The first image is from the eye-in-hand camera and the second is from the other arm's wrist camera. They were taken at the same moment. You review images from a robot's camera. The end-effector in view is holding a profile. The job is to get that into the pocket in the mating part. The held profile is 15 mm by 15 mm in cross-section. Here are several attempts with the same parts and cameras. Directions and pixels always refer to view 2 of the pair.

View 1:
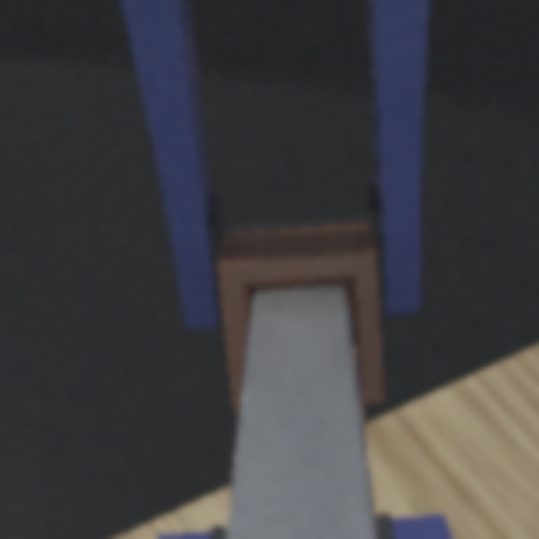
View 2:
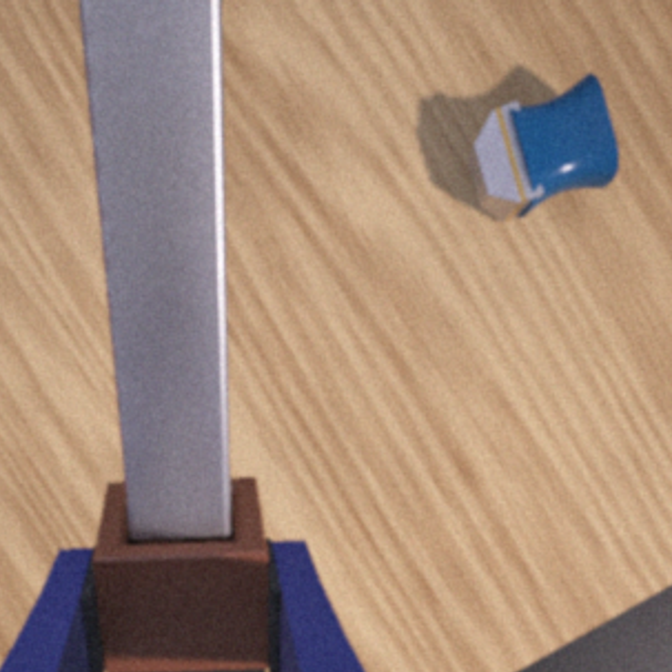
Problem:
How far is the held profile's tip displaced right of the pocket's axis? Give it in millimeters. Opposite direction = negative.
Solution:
0.0
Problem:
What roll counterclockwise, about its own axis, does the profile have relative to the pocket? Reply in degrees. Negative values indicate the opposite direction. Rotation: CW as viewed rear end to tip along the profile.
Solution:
0.0
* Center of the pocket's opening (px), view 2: [180, 513]

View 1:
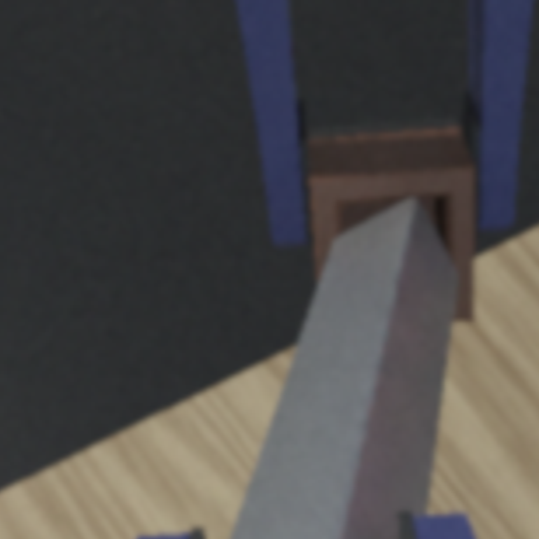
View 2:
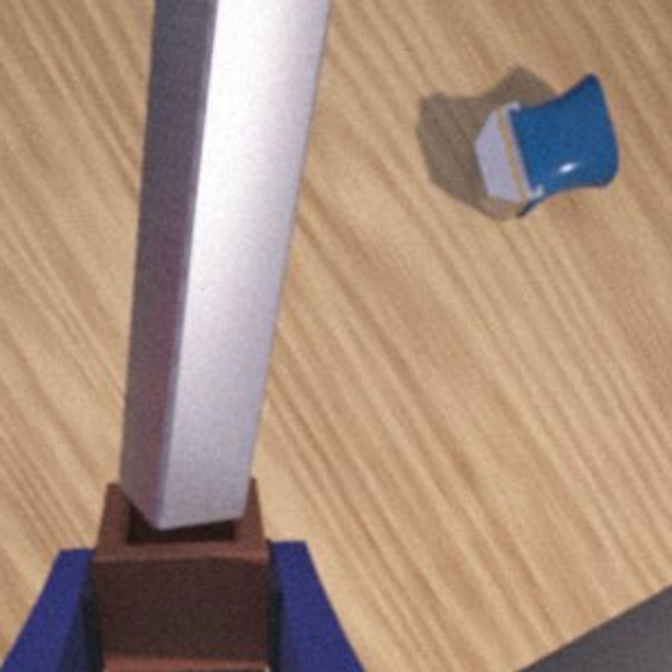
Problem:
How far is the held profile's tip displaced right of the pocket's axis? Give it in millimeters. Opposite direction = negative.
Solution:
0.0
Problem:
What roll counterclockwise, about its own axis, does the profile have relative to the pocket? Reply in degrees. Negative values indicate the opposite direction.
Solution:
+26.8
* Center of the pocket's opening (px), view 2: [180, 513]

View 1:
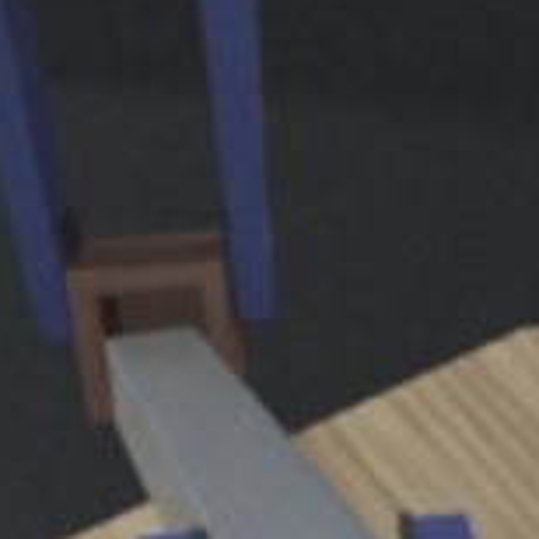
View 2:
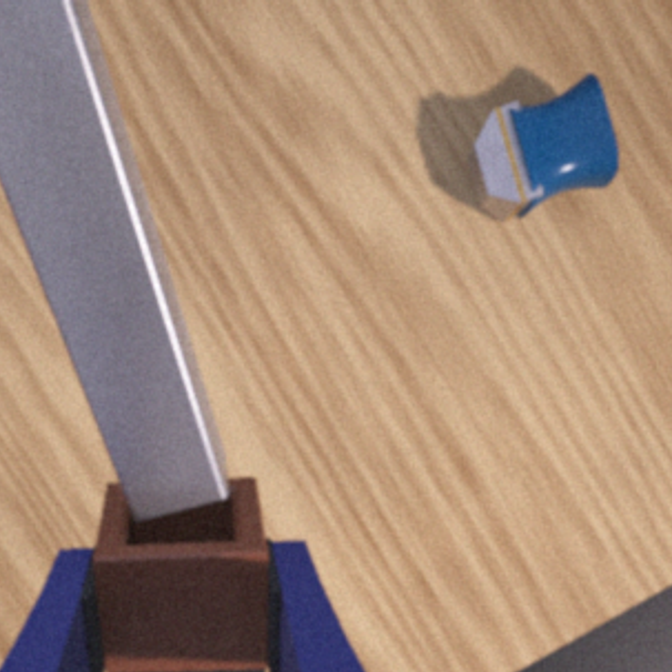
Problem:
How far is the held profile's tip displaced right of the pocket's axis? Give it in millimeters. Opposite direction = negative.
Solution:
+0.3
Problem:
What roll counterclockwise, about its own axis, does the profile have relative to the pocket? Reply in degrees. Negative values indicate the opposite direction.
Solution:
-0.9
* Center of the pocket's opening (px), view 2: [180, 513]

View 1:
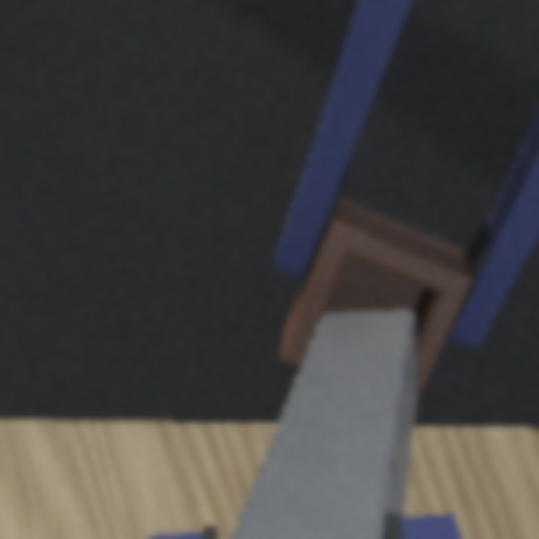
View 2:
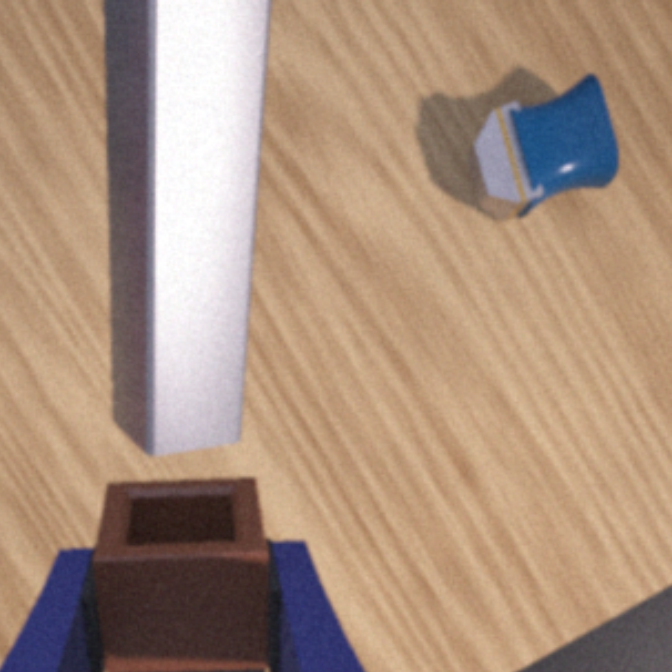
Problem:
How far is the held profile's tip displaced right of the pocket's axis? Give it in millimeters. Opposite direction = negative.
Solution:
-0.1
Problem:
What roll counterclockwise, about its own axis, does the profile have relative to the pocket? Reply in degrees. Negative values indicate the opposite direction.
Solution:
+25.3
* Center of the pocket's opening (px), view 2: [180, 513]

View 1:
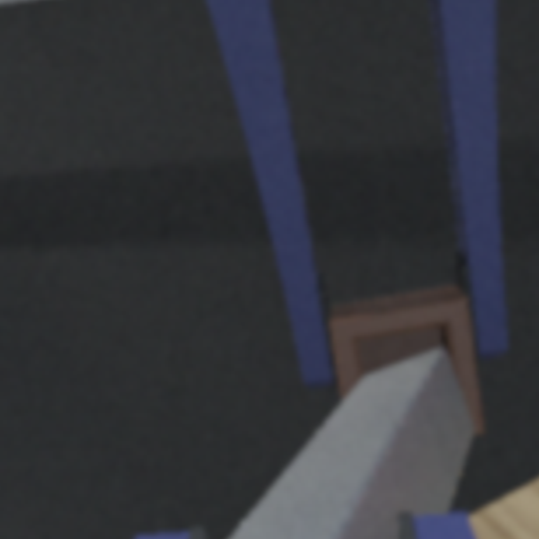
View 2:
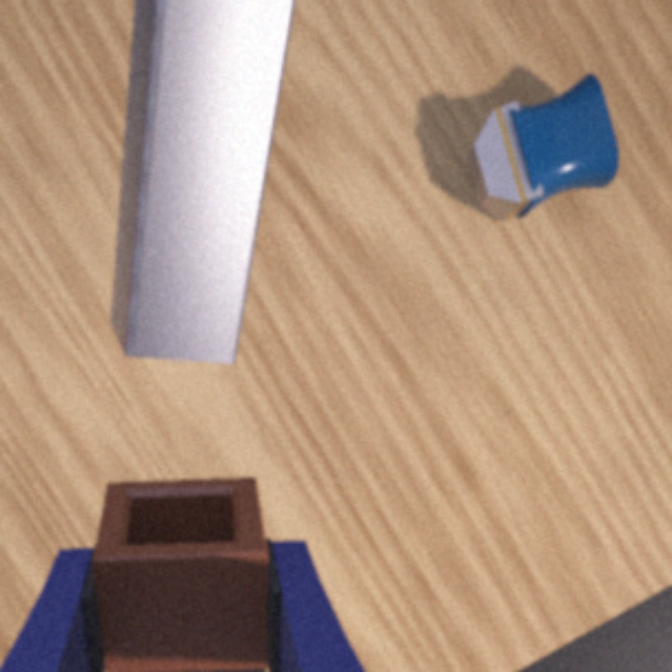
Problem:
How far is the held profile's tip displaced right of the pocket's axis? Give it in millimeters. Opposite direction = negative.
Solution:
0.0
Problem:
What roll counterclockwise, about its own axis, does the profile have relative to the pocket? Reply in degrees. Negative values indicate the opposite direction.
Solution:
+12.4
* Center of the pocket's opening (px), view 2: [180, 513]
